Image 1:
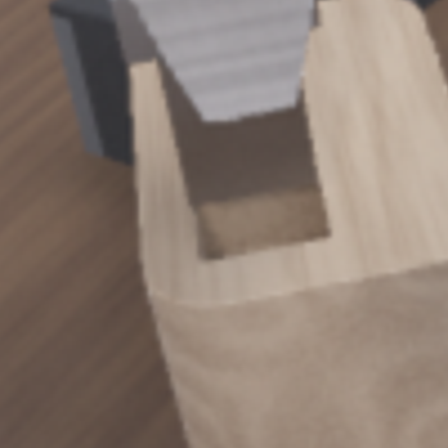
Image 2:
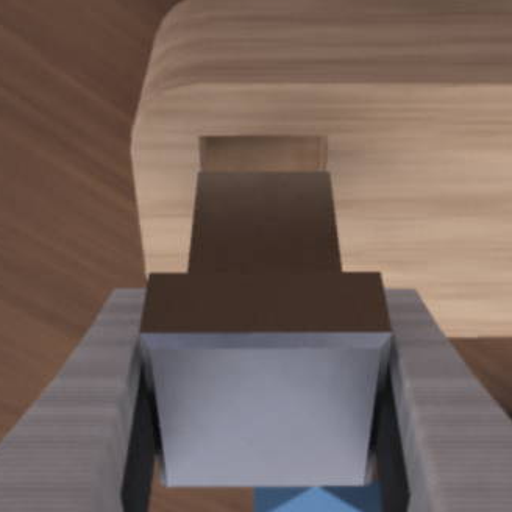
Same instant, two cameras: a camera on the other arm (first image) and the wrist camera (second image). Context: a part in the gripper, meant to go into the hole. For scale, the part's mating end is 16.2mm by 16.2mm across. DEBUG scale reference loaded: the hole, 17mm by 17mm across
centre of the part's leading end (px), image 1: (249,160)
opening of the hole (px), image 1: (259,212)
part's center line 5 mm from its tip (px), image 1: (242,126)
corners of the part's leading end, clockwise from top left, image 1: (182,138), (305,115), (320,182), (189,207)
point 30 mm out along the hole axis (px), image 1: (218,9)
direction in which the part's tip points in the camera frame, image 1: [0.12, 0.79, 0.60]
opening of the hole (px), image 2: (263,189)
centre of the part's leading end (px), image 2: (264,225)
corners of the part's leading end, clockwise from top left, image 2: (197,172), (329,171), (323,272), (204,273)
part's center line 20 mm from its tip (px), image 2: (264,332)
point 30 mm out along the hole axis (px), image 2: (263,344)
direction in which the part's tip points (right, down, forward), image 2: [-0.01, -0.64, 0.77]
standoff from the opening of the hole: 8 mm
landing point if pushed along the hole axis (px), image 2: (263,189)
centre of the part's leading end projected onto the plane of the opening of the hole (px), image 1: (259,212)
